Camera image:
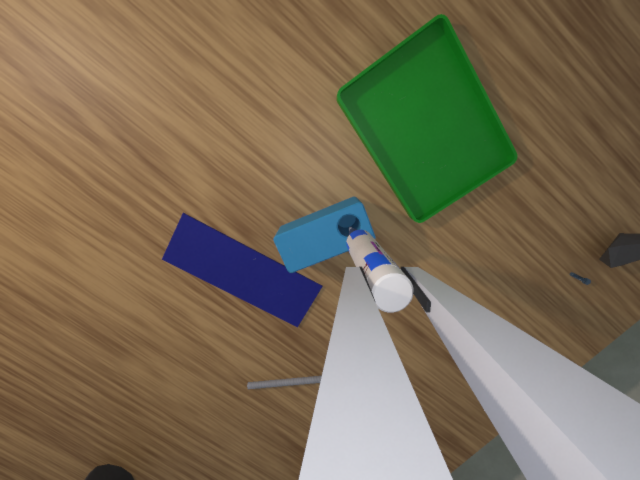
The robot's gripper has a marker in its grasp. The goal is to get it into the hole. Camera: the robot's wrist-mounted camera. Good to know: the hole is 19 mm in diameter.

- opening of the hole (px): (349, 226)
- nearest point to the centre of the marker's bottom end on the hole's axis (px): (350, 228)
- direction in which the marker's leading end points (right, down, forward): [-0.05, -0.27, 0.96]
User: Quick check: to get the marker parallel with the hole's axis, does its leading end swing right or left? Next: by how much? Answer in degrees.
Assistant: 3° right
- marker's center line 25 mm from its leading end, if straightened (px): (353, 235)
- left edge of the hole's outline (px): (338, 226)
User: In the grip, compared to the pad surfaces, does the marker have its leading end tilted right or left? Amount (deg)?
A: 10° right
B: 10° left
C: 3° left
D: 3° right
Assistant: C
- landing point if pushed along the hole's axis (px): (349, 226)
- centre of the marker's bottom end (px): (350, 228)
